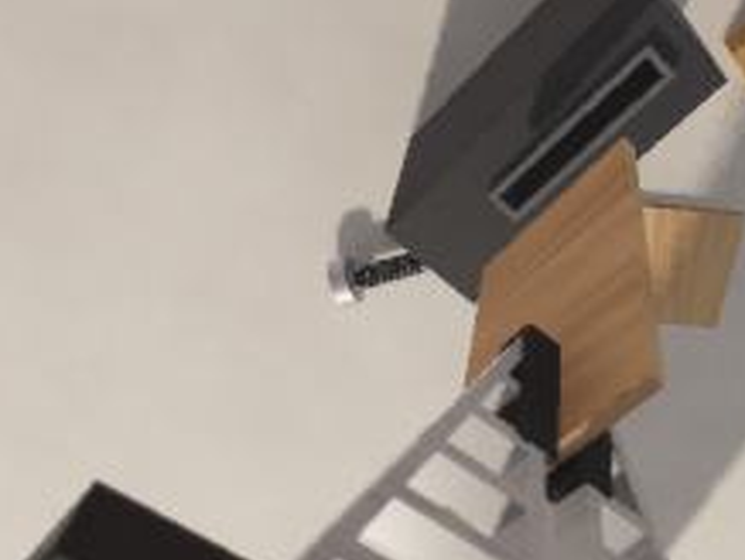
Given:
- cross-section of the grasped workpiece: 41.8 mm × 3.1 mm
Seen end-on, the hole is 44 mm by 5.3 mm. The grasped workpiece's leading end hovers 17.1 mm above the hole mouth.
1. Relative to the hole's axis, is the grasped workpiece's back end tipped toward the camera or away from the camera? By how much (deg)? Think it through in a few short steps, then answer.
If it were straight, the grasped workpiece would be seen about 26° from end-on
It's seen about 28° from end-on
Its back end leans 28 - 26 = 2° away from the camera, so its tip points toward the camera
So: 2 degrees away
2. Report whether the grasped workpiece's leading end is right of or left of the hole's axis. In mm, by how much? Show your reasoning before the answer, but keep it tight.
Tip at (555, 210), hole at (578, 138)
Gap along the axis ≈ 17.1 mm
Pushed straight in, it lands at (552, 177)
Its miss has a component of 30.2 px left
Scale that way ≈ 4.54 px/mm
Offset = 30.2 / 4.54 = 6.7 mm
So: 6.7 mm left
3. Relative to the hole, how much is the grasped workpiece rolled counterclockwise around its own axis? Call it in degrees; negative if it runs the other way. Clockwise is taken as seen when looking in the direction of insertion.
3
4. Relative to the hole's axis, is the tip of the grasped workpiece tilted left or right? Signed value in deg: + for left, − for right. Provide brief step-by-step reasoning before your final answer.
Tip at (555, 210)
30 mm back along its center line: (551, 289)
If it were straight, that would be at (561, 284)
The difference has a component of 10.9 px left
At about 5.63 px/mm, that's 10.9 / 5.63 = 1.9 mm
Its back end leans asin(1.9 / 30) = 4° that way, so its tip points right
So: -4
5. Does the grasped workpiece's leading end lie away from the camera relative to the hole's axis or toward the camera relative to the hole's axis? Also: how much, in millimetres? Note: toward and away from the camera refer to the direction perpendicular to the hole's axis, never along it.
8.1 mm away
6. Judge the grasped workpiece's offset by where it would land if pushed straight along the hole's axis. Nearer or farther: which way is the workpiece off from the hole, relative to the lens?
Farther
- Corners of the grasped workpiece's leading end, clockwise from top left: (483, 267), (623, 136), (634, 146), (494, 276)
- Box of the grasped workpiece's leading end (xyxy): [483, 136, 634, 276]
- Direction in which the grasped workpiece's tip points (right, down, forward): [0.04, -0.60, 0.80]
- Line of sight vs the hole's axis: 21 degrees
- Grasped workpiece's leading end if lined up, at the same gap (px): (583, 169)
